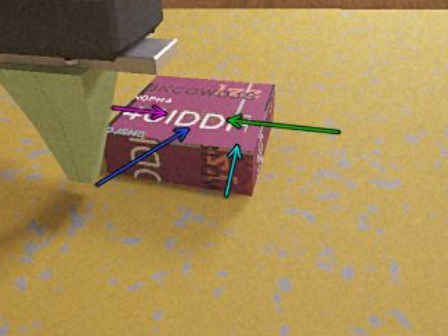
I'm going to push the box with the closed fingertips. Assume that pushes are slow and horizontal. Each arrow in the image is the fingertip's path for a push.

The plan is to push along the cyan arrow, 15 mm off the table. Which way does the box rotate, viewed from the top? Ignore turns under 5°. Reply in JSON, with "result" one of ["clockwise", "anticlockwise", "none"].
{"result": "anticlockwise"}
